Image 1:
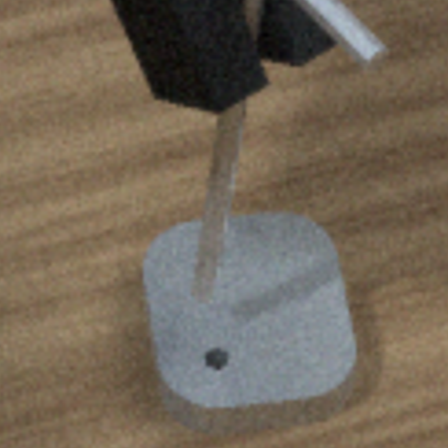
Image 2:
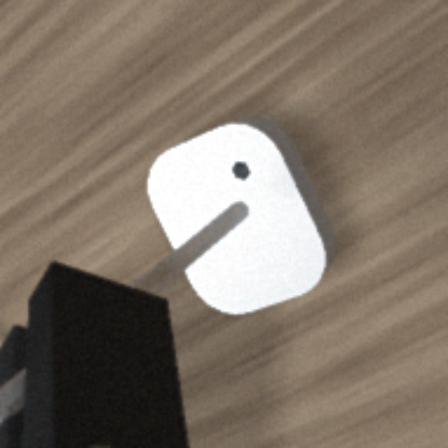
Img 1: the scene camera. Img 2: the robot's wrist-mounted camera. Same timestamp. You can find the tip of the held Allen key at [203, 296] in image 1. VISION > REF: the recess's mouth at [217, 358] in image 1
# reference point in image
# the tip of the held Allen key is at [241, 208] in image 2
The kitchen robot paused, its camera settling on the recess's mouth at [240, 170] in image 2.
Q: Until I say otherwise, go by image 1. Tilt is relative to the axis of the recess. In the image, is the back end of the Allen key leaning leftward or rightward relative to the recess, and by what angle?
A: Rightward, 5°
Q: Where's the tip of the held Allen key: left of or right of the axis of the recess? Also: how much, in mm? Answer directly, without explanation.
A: left, 2 mm
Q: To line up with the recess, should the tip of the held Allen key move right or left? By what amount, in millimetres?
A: right, 2 mm
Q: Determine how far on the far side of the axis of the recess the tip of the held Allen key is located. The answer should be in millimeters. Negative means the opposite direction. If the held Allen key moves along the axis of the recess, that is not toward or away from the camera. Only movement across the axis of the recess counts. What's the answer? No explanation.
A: 5
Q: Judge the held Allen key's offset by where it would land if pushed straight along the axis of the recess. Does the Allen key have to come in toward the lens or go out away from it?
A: in
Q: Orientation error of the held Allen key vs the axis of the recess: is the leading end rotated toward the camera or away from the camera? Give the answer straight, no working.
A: toward
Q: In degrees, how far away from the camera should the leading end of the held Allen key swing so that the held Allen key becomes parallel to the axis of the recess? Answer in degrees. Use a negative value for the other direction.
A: 2
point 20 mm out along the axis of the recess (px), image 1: [218, 275]
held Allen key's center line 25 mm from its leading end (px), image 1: [221, 181]
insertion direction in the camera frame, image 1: [0.00, 0.49, 0.87]
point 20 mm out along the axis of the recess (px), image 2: [195, 204]
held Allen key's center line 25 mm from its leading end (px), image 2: [170, 267]
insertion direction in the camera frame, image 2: [0.47, -0.30, 0.83]
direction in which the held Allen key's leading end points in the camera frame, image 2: [0.53, -0.36, 0.77]
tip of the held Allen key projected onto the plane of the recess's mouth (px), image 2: [259, 194]
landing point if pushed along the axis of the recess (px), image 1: [203, 330]
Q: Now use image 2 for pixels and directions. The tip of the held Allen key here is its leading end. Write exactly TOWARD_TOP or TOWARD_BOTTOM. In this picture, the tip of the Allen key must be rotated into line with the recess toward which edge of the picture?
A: TOWARD_BOTTOM
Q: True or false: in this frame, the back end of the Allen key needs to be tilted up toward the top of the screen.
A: True
